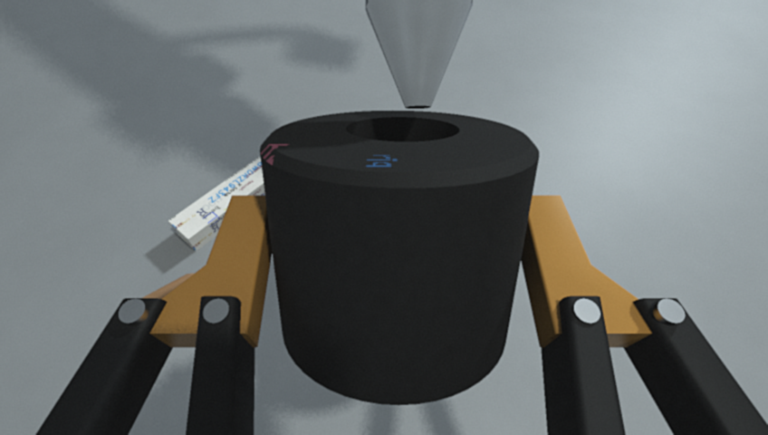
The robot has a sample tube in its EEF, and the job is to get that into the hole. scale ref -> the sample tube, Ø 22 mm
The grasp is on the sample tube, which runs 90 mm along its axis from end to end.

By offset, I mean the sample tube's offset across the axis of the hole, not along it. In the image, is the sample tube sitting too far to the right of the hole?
Yes
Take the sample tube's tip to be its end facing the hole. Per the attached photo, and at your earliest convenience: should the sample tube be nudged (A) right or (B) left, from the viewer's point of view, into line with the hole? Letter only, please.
B
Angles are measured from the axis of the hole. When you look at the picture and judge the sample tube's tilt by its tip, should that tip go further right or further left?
The tip should go further left.
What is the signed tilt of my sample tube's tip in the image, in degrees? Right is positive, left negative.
2°
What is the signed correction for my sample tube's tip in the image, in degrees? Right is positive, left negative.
-2°
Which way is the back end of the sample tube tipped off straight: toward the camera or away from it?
The back end is tipped away from the camera.
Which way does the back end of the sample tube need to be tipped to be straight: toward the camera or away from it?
The back end needs to be tipped toward the camera.
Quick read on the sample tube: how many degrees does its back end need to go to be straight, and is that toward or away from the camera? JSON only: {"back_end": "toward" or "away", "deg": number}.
{"back_end": "toward", "deg": 16}
